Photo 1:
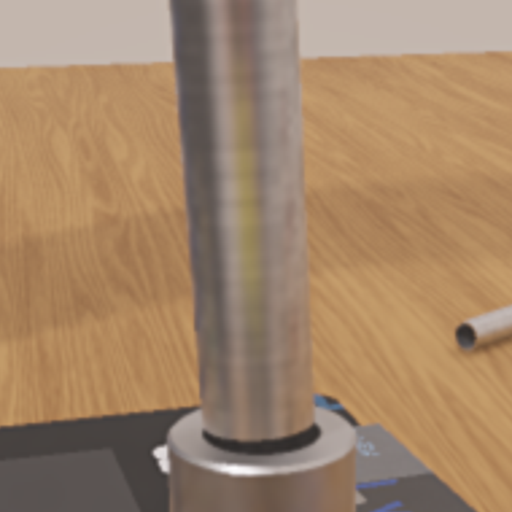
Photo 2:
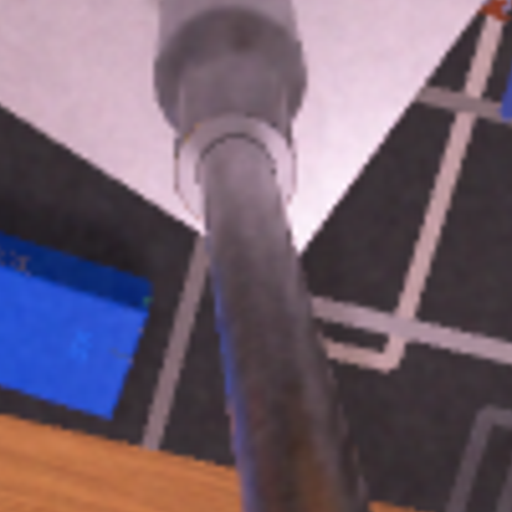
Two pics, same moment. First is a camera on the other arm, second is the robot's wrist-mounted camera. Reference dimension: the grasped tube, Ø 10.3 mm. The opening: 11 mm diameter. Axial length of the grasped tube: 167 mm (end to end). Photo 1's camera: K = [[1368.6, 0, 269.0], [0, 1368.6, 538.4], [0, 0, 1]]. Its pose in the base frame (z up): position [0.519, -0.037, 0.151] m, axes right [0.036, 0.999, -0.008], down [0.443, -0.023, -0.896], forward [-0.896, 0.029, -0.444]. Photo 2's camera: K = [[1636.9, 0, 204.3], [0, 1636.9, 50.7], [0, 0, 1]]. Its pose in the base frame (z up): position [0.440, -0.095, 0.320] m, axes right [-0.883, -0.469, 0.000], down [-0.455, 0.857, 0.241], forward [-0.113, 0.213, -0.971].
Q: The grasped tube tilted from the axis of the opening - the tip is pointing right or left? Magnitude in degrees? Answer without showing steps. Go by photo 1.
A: right, 2.6°
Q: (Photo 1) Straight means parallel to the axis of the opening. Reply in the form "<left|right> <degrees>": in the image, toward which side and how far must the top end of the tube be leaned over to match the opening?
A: right 2.6
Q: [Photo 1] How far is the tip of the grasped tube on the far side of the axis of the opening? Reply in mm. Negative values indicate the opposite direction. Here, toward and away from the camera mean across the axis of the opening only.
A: -0.2
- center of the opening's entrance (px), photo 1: (261, 432)
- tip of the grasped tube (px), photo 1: (258, 419)
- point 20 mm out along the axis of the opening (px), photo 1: (259, 212)
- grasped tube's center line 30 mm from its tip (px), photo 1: (237, 74)
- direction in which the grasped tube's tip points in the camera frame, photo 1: [0.05, 0.90, 0.43]
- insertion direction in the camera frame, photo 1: [0.01, 0.90, 0.44]
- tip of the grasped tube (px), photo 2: (236, 173)
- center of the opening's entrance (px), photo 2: (235, 172)
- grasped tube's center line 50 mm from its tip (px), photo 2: (263, 305)
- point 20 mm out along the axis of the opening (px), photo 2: (238, 222)
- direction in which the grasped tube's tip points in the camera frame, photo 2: [-0.04, -0.21, 0.98]
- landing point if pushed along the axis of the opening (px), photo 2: (235, 170)
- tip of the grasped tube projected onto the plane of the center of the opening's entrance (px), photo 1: (258, 432)
